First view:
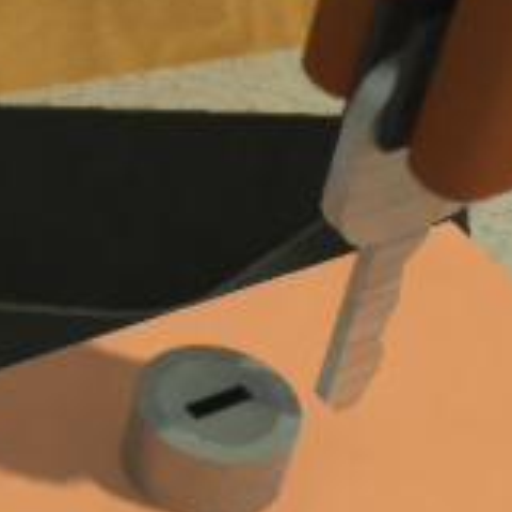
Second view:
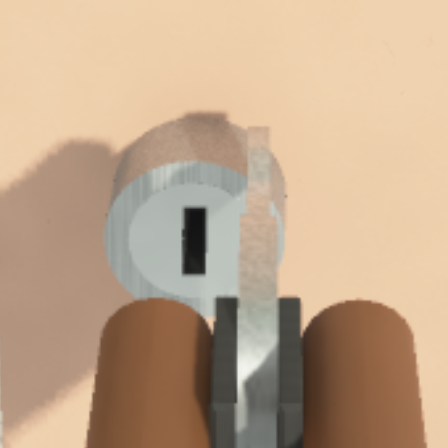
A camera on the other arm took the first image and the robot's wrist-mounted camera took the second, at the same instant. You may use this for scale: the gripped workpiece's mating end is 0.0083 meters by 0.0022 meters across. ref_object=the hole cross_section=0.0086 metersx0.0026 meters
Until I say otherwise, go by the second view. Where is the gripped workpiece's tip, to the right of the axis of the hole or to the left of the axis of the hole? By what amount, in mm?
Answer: 5.9 mm right
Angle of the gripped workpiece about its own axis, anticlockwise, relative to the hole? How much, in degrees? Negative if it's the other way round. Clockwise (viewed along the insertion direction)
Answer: 0
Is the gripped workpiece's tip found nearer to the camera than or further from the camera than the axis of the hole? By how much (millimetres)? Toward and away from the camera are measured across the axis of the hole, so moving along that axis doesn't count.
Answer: 13.5 mm nearer
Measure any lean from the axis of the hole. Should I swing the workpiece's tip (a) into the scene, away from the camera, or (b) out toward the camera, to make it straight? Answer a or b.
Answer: a
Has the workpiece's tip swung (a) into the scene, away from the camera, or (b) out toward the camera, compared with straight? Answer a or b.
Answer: b
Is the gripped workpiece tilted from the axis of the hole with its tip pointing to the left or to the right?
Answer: Left
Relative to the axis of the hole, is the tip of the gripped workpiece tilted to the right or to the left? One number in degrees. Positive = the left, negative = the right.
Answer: +2
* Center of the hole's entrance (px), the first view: (219, 402)
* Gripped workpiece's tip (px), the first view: (340, 404)
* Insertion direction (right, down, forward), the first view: [-0.29, 0.69, 0.66]
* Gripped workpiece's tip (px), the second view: (258, 136)
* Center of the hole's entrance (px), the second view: (194, 241)
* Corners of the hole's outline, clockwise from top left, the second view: (182, 205), (206, 206), (206, 275), (182, 275)
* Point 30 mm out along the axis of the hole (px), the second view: (174, 412)
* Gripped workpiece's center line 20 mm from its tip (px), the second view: (257, 243)
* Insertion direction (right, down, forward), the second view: [0.01, -0.35, 0.93]
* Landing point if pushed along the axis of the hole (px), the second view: (258, 135)
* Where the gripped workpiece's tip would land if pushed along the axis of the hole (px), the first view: (340, 405)
